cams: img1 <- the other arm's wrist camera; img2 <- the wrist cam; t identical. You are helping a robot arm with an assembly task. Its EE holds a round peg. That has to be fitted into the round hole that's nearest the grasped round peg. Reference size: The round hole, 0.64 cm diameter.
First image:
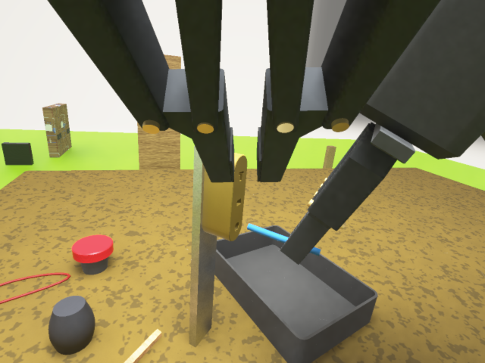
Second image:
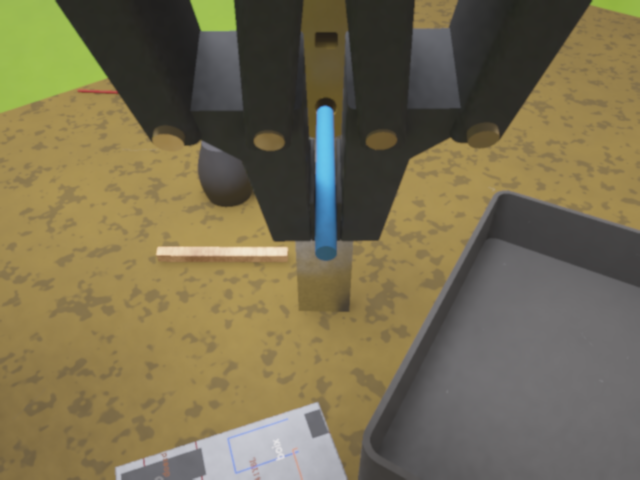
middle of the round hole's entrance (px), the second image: (325, 107)

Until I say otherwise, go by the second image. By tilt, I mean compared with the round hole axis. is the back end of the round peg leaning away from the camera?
yes

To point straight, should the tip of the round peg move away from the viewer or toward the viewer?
away
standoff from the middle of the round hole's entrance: 9.6 mm
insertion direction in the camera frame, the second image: [0.04, -0.68, 0.73]
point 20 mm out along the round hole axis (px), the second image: (323, 143)
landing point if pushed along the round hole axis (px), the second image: (326, 97)
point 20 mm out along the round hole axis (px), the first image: (260, 234)
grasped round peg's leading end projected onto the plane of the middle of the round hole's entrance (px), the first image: (237, 222)
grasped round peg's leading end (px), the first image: (248, 226)
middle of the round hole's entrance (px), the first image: (236, 226)
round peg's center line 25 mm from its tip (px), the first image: (279, 238)
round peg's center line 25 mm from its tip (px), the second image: (325, 168)
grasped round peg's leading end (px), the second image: (325, 113)

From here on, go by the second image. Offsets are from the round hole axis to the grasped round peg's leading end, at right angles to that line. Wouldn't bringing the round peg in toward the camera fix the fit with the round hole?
No

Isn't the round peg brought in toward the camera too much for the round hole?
Yes

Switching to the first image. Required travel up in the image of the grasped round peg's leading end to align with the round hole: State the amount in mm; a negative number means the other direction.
-2.8

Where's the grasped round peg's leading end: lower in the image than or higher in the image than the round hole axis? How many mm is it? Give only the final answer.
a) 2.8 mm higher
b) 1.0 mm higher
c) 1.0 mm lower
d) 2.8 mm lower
a
